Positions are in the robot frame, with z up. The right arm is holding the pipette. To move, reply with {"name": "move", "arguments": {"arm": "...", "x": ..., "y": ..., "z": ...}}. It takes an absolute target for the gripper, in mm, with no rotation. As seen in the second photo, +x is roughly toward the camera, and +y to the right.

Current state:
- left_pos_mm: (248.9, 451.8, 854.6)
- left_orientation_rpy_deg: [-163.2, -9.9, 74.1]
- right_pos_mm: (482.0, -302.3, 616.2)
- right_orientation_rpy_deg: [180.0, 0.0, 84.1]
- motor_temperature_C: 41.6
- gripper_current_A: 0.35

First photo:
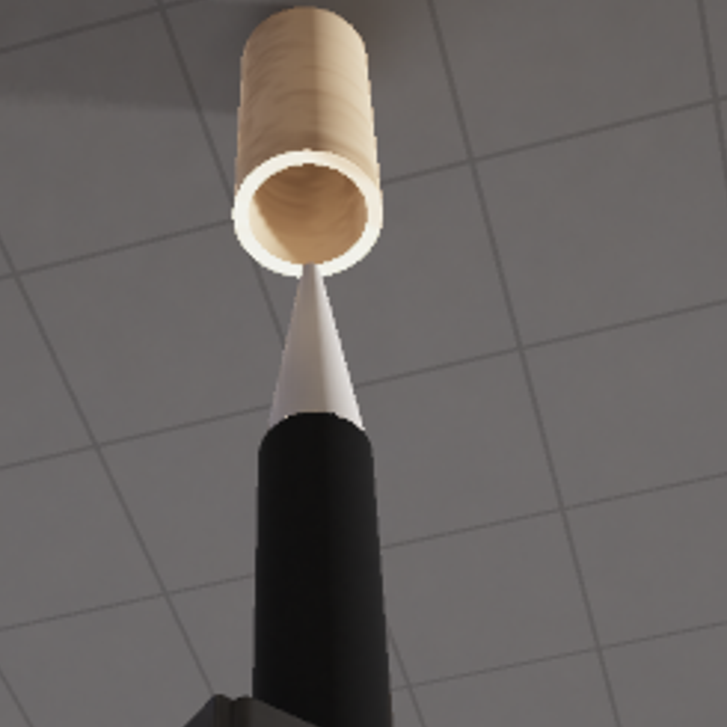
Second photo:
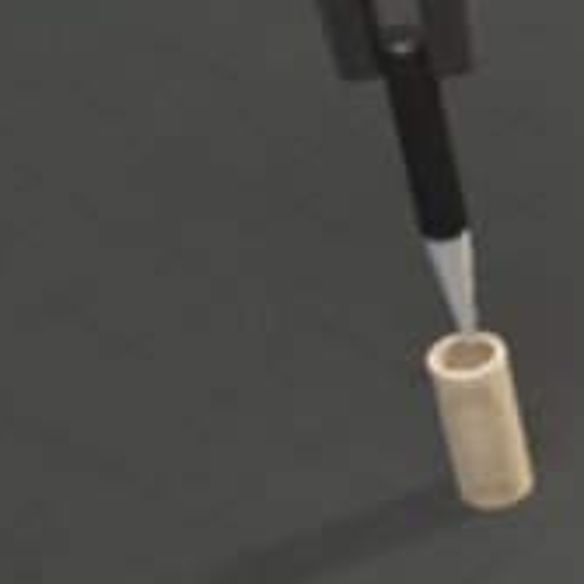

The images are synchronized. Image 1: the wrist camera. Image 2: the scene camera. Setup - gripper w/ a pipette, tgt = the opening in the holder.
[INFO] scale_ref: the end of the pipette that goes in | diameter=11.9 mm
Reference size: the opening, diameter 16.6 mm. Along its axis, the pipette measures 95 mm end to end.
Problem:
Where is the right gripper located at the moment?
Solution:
(482.0, -302.3, 616.2)
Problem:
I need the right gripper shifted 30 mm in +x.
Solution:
{"name": "move", "arguments": {"arm": "right", "x": 512.0, "y": -302.3, "z": 616.2}}
